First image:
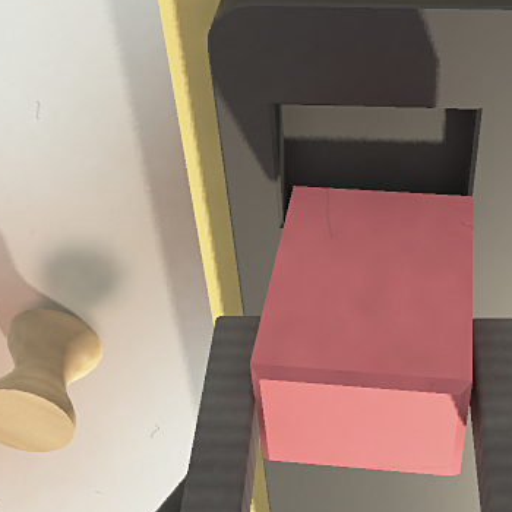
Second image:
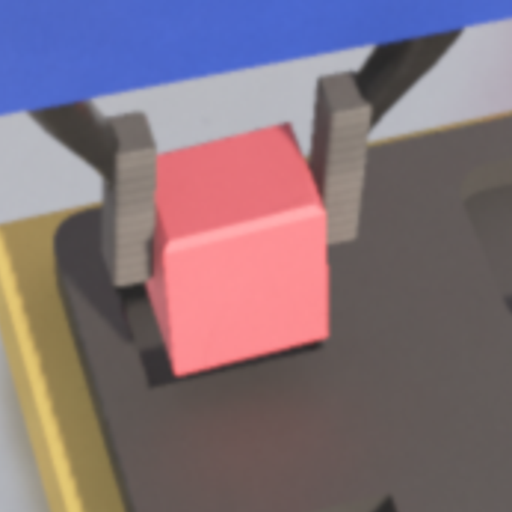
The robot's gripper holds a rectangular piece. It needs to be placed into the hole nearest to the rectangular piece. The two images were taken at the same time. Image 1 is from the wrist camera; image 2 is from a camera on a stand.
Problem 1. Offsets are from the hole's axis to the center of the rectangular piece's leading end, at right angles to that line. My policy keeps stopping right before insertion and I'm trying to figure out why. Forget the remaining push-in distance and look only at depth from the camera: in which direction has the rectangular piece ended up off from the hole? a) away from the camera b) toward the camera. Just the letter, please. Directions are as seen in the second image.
b
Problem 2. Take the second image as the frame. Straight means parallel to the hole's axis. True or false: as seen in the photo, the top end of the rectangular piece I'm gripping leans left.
True
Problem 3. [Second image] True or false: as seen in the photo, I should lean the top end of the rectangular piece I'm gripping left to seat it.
False
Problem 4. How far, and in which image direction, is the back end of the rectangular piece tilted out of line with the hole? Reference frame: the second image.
2° to the left
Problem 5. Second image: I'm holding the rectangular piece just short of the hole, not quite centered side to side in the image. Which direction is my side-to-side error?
Rightward.
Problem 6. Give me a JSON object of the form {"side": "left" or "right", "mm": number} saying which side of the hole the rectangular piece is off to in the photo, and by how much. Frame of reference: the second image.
{"side": "right", "mm": 3.2}
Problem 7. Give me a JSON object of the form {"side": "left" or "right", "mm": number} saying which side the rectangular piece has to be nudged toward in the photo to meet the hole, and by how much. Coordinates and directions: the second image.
{"side": "left", "mm": 3.2}
